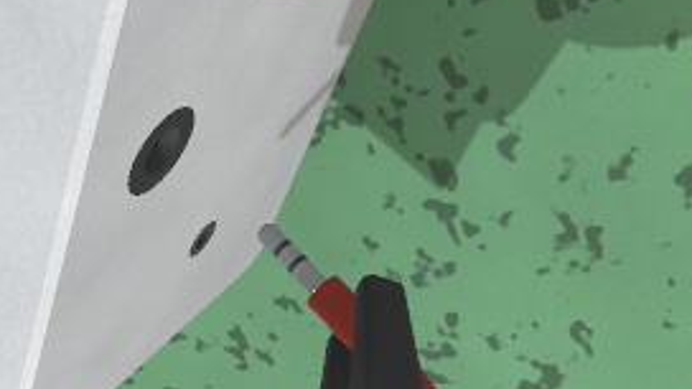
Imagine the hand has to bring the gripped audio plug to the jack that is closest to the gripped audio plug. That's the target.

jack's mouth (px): [202, 239]
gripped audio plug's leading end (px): [263, 229]
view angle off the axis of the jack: 75°
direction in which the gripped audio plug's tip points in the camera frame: [-0.68, -0.71, 0.18]
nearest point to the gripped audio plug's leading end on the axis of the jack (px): [244, 268]
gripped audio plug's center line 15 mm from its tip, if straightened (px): [340, 282]
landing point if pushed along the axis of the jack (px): [221, 199]
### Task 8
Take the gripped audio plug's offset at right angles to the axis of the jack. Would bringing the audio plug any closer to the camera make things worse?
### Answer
Yes
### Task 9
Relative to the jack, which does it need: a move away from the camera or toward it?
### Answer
away
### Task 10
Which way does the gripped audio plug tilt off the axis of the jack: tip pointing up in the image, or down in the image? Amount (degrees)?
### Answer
11° up
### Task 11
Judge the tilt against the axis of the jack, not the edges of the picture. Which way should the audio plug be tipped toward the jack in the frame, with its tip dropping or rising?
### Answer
dropping
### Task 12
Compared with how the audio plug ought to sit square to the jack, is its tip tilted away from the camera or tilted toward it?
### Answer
Away from the camera
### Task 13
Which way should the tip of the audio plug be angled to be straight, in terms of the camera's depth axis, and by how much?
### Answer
Toward the camera, 7°
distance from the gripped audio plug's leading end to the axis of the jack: 0.0084 m
